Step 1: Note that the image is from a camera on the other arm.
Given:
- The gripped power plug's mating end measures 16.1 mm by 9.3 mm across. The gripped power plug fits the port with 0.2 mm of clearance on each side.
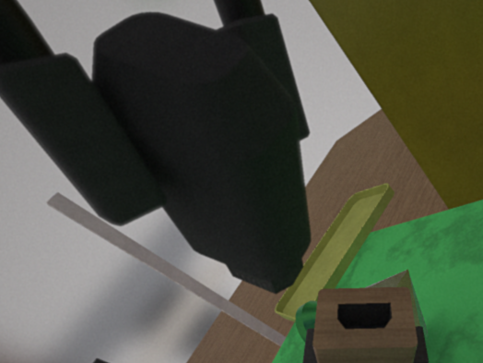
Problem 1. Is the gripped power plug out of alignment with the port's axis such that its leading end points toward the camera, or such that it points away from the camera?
away
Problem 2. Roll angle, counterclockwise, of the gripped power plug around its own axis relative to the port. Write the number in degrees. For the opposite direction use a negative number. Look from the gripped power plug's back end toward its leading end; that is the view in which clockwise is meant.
-22
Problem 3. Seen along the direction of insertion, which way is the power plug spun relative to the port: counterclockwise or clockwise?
It's spun clockwise.
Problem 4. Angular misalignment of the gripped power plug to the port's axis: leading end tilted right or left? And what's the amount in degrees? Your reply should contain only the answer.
2° left
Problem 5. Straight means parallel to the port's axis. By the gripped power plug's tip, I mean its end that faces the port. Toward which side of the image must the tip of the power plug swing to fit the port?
Right
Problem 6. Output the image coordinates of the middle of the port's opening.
(364,315)
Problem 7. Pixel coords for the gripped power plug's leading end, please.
(264,270)
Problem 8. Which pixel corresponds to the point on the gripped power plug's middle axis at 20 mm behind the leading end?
(240,212)
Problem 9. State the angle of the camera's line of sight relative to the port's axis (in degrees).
37
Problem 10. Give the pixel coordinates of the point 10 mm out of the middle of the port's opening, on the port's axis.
(364,293)
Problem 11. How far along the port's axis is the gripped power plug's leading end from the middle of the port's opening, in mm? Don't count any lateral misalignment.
22 mm
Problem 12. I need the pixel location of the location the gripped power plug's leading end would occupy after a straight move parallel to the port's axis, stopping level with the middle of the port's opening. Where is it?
(284,324)
